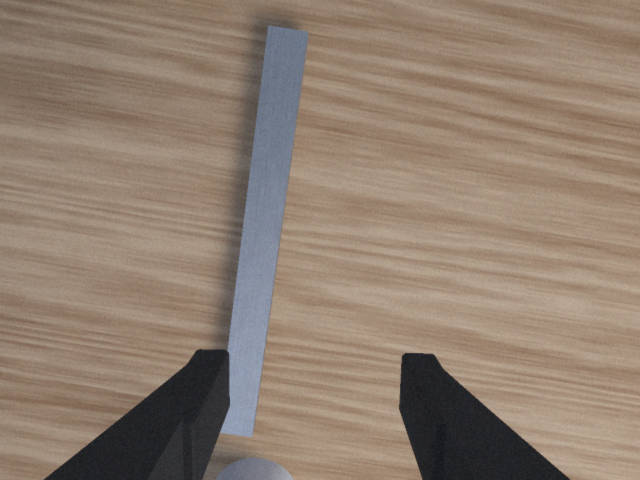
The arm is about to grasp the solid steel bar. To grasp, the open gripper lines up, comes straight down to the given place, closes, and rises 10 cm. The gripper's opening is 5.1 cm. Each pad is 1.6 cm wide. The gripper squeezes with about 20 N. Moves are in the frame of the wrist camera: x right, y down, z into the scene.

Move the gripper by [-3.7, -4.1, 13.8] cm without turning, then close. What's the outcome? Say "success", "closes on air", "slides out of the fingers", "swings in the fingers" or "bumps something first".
success

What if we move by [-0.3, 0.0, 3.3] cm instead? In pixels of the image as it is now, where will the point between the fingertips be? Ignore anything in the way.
[307, 353]

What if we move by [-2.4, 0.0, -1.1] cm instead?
[228, 393]

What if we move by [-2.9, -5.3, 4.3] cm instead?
[241, 212]

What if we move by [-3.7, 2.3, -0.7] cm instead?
[186, 469]
